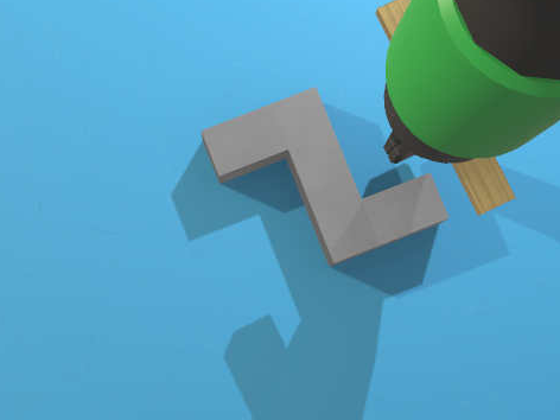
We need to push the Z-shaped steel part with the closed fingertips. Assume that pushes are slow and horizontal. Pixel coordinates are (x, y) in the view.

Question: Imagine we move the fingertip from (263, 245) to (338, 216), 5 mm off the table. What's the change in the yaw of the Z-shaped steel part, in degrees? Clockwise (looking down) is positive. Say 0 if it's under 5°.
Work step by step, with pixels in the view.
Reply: In the view, it goes mostly right.
The center of mass is at (322, 178).
The push's line passes below the center of mass.
Pushing right, below the center of mass, turns it counterclockwise.
Answer: -23
